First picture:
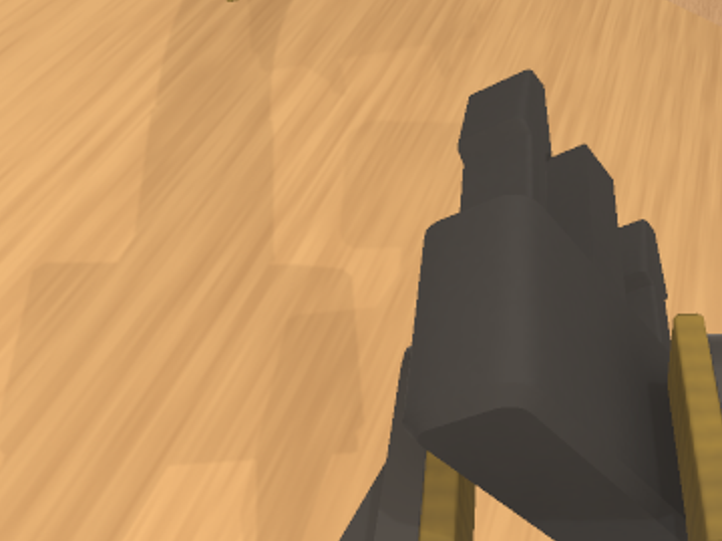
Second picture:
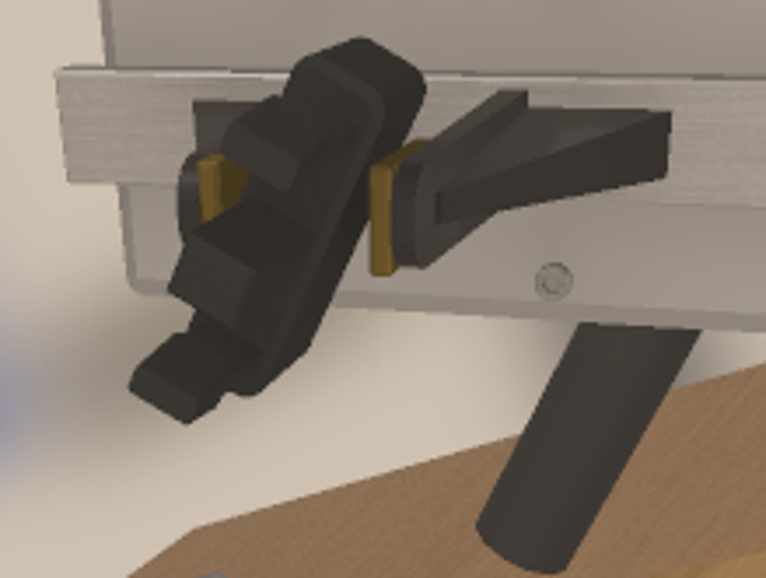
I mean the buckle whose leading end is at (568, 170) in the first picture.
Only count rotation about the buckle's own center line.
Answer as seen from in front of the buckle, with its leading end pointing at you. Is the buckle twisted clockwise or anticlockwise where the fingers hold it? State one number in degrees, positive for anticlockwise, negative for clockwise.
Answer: -27

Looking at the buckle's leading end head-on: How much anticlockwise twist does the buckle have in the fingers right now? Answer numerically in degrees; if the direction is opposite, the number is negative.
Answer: -27

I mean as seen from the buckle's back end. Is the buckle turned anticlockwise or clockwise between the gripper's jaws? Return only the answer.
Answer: anticlockwise
